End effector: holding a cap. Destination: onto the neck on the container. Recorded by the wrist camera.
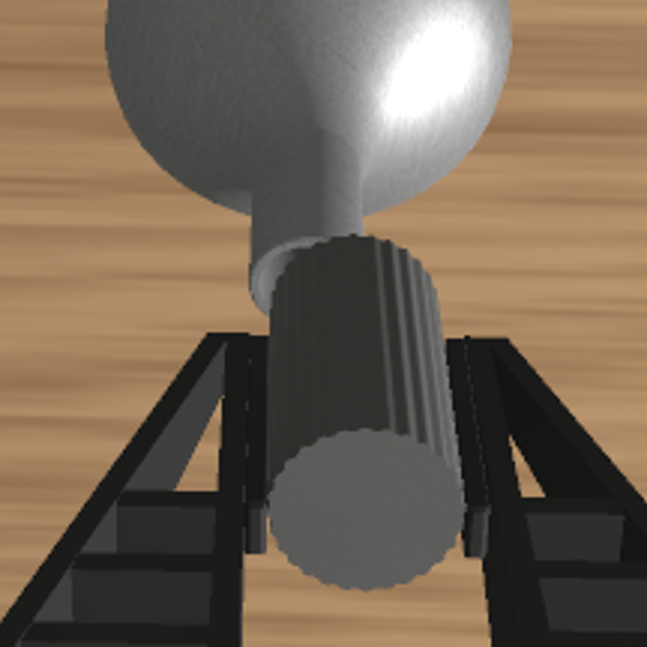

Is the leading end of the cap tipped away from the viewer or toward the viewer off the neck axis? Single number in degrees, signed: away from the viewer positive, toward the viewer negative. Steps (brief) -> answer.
Leading end at (354, 308)
30 mm back along its center line: (365, 503)
If it were straight, that would be at (360, 548)
The difference has a component of 41.8 px toward the viewer
At about 9.28 px/mm, that's 41.8 / 9.28 = 4.5 mm
Its back end leans asin(4.5 / 30) = 9° that way, so its leading end points away from the viewer
Answer: +9
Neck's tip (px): (306, 285)
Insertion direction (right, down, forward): [0.02, -0.60, 0.80]
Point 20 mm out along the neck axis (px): (306, 432)
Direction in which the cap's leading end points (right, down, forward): [0.02, -0.47, 0.88]
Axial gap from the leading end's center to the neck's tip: 3.2 mm
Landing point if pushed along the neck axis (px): (353, 286)
